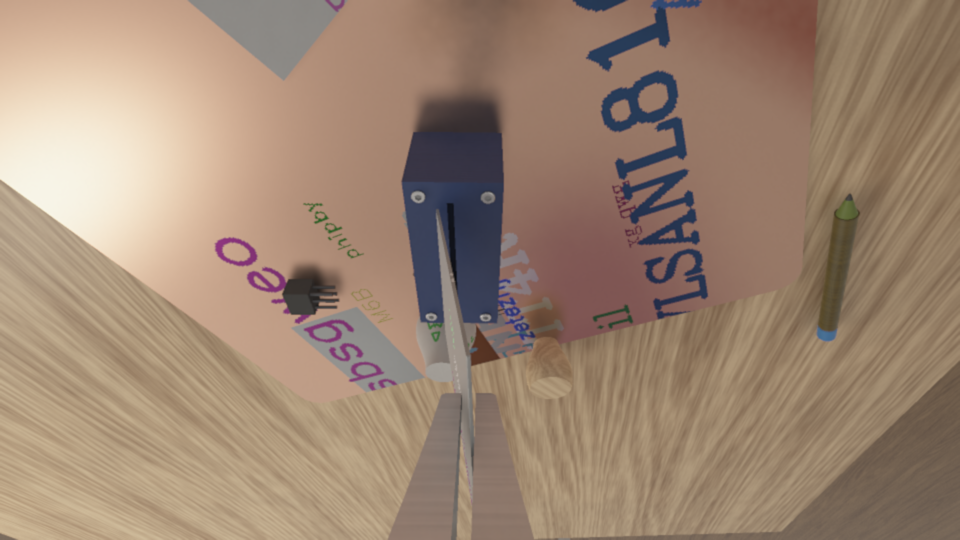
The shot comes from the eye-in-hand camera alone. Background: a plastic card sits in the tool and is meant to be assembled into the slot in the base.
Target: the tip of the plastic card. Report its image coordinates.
[442, 275]
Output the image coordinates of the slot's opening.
[453, 259]
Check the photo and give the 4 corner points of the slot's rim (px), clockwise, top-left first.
[446, 202], [453, 202], [458, 305], [452, 305]
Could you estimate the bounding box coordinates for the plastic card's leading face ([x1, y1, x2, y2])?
[436, 212, 447, 329]
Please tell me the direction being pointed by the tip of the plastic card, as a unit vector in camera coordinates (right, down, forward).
[-0.16, -0.47, 0.87]
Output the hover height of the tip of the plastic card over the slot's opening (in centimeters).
0.88 cm
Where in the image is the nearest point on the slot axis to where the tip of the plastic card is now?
[451, 275]
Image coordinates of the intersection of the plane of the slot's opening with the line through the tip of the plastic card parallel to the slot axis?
[443, 259]
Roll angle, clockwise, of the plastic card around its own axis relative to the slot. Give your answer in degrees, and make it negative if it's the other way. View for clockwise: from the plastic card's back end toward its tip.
-1
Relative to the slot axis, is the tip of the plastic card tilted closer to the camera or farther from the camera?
farther
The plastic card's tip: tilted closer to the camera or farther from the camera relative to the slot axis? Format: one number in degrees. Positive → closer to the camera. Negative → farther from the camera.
-18
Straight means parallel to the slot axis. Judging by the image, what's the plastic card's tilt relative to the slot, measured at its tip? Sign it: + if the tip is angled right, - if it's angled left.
-8°
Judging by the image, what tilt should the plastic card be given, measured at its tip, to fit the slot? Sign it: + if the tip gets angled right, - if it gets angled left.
8°
